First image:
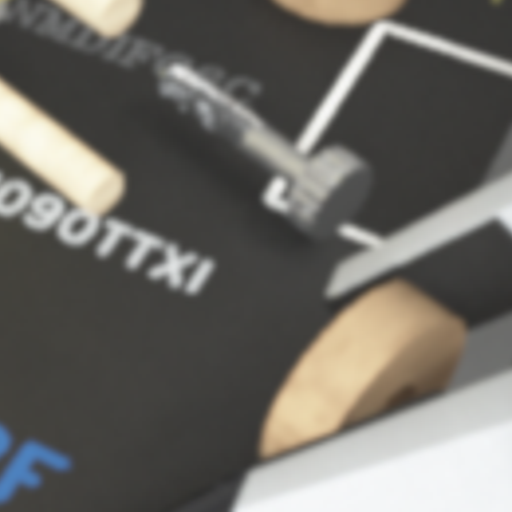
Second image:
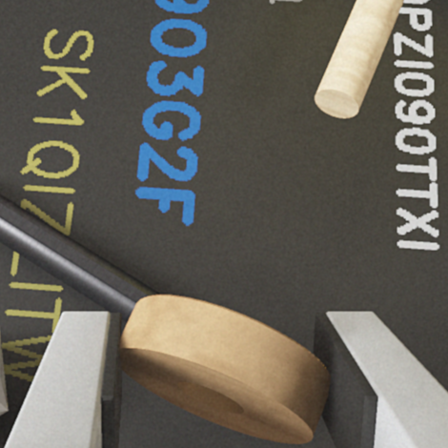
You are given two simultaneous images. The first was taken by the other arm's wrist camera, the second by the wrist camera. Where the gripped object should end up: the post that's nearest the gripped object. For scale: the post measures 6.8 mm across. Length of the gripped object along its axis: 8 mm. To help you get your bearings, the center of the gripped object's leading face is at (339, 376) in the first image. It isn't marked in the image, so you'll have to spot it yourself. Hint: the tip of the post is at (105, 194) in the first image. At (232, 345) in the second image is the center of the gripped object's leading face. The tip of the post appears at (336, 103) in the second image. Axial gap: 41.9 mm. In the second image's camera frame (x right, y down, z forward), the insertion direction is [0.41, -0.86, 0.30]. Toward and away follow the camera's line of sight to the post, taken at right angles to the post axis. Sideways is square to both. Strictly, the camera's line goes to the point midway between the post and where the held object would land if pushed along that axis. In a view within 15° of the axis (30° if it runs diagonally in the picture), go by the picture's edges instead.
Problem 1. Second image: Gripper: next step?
It's lined up and straight, so guide it straight on.
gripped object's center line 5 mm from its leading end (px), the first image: (371, 401)
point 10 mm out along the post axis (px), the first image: (156, 234)
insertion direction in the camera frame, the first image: [-0.65, -0.52, 0.55]
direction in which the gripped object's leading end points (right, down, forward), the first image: [-0.66, -0.51, 0.55]
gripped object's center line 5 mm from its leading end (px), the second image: (218, 378)
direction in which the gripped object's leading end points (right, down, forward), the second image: [0.40, -0.86, 0.31]
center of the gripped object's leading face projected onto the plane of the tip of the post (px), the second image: (336, 101)
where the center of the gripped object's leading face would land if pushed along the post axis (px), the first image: (104, 191)
